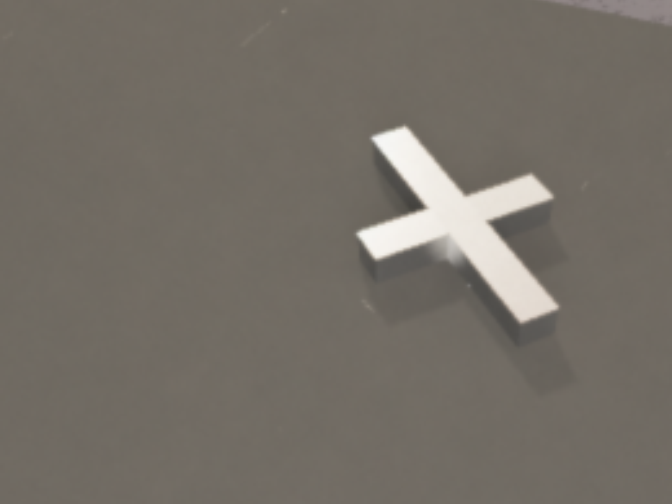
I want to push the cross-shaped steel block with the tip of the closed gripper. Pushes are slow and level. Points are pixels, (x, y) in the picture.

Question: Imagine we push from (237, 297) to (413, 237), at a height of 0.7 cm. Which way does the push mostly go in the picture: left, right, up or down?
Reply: right

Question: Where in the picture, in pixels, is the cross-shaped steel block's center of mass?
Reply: (456, 227)

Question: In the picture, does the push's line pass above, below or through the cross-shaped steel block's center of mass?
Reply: Through it

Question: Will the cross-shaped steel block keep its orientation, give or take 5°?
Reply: Yes
